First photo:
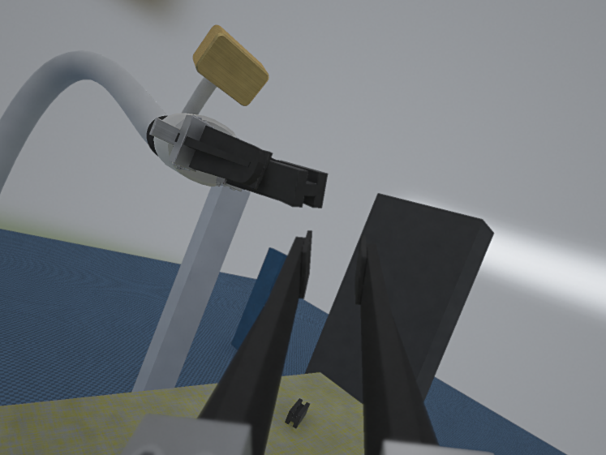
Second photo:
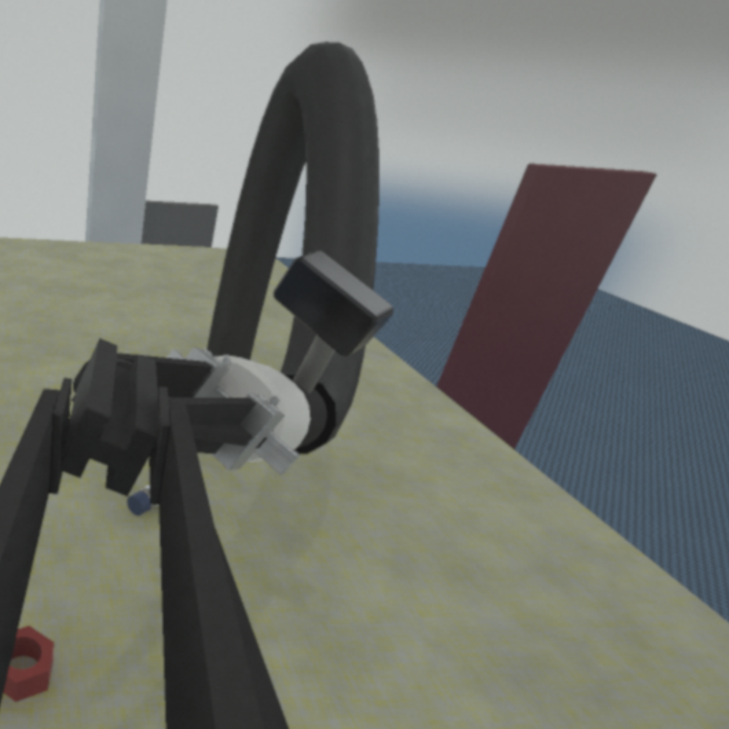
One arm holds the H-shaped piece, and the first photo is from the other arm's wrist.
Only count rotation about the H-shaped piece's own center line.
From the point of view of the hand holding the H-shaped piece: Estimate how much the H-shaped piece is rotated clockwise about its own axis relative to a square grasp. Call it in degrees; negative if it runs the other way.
18
